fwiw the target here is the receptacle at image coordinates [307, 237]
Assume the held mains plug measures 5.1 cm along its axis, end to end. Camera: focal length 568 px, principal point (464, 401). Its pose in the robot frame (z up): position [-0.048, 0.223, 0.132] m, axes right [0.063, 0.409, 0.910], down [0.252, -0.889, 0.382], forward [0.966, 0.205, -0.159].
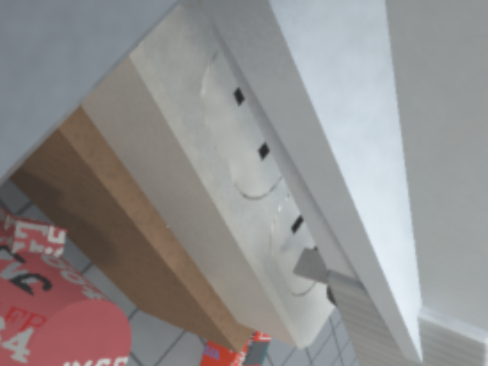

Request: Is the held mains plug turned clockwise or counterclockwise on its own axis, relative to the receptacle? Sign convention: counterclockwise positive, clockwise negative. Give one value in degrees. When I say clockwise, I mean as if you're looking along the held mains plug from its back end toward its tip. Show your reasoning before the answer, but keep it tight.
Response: Across its tip, its midline runs from (310, 286) to (322, 262)
Matched to the receptacle, that would run from (308, 284) to (324, 264)
So it's rolled about 14° counterclockwise
=> 14
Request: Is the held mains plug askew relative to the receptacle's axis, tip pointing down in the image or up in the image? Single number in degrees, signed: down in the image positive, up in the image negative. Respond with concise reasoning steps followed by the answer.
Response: Tip at (316, 274)
10 mm back along its center line: (349, 284)
If it were straight, that would be at (354, 289)
The difference has a component of 3.5 px up in the image
At about 4.51 px/mm, that's 3.5 / 4.51 = 0.8 mm
Its back end leans asin(0.8 / 10) = 5° that way, so its tip points down in the image
=> 5
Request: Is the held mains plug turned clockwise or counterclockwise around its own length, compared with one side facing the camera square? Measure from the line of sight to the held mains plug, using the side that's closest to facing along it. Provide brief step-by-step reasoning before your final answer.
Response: Across its tip, its midline runs from (310, 286) to (322, 262)
Square to the camera, that would run from (313, 288) to (319, 261)
So it's rolled about 16° clockwise
=> Clockwise
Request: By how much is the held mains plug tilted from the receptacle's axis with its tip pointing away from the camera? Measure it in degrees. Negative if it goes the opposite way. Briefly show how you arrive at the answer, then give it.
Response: Tip at (316, 274)
10 mm back along its center line: (349, 284)
If it were straight, that would be at (354, 289)
The difference has a component of 5.1 px toward the camera
At about 1.85 px/mm, that's 5.1 / 1.85 = 2.8 mm
Its back end leans asin(2.8 / 10) = 16° that way, so its tip points away from the camera
=> 16
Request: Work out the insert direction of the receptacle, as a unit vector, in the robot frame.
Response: [0.00, 0.00, -1.00]
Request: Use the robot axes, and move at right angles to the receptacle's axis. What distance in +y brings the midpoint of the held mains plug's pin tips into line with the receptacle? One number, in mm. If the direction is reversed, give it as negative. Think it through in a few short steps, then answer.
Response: Move down in the image ≈ -7.4 mm, along [0.34, -0.94, 0.00]
Move away from the camera ≈ 10.1 mm, along [0.94, 0.34, 0.00]
y: -7.4 × -0.94 + 10.1 × 0.34 = 10.4 mm
=> 10.4
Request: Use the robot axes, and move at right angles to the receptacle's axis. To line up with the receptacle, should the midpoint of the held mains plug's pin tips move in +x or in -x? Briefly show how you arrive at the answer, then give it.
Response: Move down in the image ≈ -7.4 mm, along [0.34, -0.94, 0.00]
Move away from the camera ≈ 10.1 mm, along [0.94, 0.34, 0.00]
x: -7.4 × 0.34 + 10.1 × 0.94 = 7.0 mm
=> +x
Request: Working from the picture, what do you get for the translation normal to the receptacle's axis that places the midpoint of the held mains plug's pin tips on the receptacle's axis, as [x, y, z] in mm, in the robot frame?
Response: [6.9, 10.4, 0.0]
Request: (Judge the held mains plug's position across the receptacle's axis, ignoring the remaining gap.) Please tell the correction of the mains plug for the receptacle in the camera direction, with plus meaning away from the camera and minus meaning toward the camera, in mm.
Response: +10.1 mm
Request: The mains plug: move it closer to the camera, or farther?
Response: Farther
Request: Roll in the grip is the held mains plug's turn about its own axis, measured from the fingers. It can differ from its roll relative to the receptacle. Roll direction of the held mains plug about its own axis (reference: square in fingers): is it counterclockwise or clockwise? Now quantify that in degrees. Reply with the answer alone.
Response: Counterclockwise, 14°
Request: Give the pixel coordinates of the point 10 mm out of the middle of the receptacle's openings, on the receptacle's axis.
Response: (342, 251)
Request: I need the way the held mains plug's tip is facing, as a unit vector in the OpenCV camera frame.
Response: [-0.85, -0.31, 0.43]
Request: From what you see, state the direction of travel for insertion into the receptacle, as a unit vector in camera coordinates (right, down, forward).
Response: [-0.91, -0.38, 0.16]
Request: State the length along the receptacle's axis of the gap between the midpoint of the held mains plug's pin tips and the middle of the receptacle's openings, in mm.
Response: 10.6 mm
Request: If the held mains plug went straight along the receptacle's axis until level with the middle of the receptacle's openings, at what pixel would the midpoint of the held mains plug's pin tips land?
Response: (276, 258)
